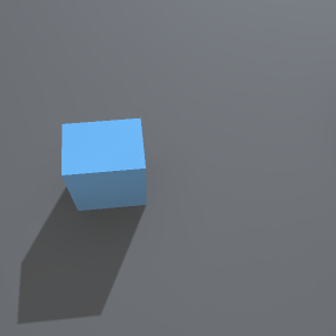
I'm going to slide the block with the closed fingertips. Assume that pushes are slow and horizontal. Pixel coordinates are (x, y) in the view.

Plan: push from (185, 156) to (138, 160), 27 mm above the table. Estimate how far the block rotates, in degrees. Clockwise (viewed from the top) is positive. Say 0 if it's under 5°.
0
